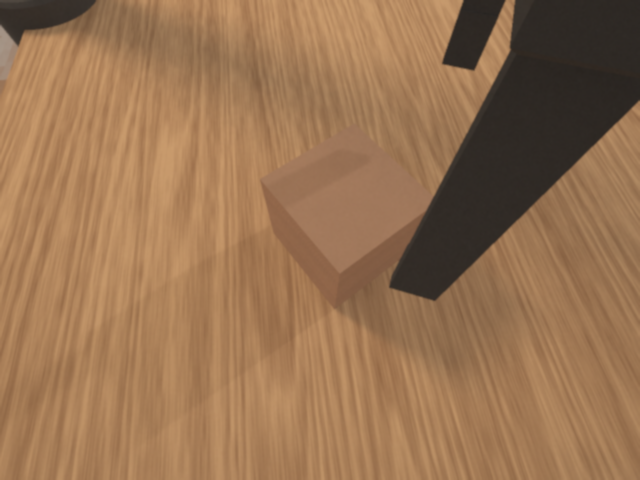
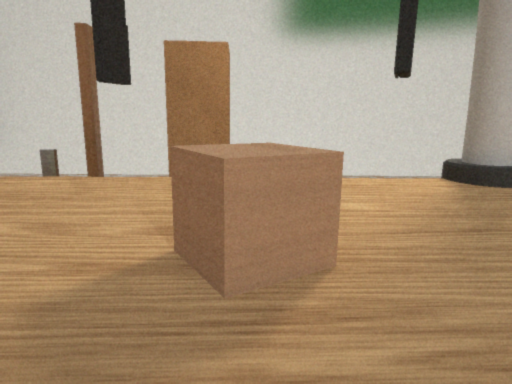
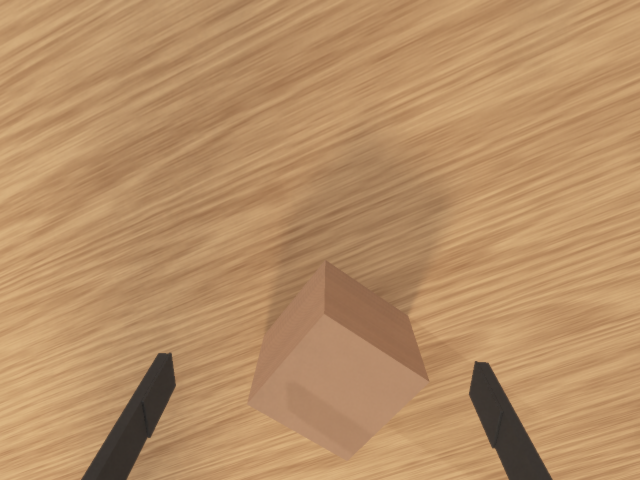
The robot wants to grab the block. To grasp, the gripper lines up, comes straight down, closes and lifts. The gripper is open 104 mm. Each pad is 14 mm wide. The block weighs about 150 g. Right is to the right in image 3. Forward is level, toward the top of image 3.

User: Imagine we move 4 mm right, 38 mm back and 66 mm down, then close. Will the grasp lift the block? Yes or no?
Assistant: Yes

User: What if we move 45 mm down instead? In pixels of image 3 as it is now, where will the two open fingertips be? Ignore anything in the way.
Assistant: (208, 304) and (440, 310)

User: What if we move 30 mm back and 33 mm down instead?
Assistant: (207, 376) and (439, 382)
